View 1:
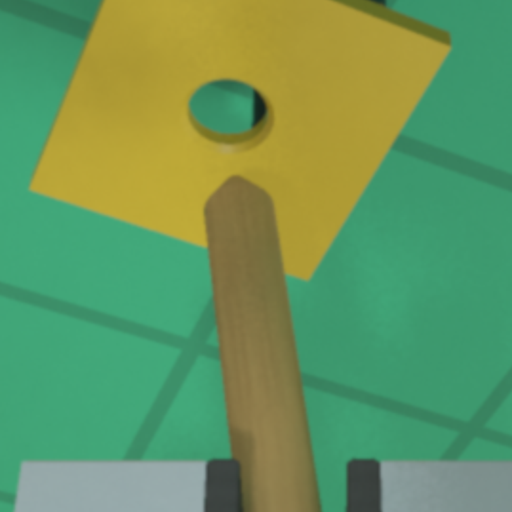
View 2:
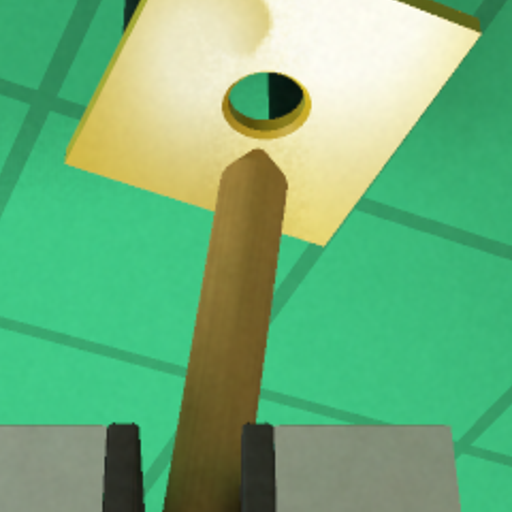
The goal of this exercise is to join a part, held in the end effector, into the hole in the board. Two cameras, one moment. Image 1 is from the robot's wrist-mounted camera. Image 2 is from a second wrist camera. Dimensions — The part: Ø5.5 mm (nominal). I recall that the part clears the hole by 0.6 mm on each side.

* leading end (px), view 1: [235, 182]
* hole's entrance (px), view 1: [227, 116]
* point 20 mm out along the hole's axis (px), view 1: [216, 287]
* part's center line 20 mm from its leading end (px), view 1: [260, 365]
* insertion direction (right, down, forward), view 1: [0.00, -0.77, 0.64]
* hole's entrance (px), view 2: [266, 106]
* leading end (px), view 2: [258, 155]
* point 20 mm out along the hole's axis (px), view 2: [271, 280]
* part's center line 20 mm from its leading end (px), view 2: [229, 341]
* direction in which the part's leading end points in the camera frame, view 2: [0.12, -0.80, 0.59]
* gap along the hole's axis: 7.1 mm
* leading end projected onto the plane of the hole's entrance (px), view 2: [256, 97]
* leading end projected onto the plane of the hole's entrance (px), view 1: [238, 126]
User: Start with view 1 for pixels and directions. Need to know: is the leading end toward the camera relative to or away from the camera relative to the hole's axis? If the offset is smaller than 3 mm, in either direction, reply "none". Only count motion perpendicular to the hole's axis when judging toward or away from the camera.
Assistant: none
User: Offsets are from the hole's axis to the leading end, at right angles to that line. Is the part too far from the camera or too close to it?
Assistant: Too far from the camera, by 0.9 mm.
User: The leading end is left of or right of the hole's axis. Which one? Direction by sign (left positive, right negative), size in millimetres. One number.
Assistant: -0.9
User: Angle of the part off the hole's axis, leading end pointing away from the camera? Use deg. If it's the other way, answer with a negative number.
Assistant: 1
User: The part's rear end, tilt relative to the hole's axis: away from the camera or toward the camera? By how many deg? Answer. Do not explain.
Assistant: toward, 1°
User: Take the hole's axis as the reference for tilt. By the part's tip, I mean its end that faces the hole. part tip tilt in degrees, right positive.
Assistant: -7
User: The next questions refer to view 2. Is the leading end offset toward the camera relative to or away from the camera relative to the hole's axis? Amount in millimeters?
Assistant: toward, 1.0 mm
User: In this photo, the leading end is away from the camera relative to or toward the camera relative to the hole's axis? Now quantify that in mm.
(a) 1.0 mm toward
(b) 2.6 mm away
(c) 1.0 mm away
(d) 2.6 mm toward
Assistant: a
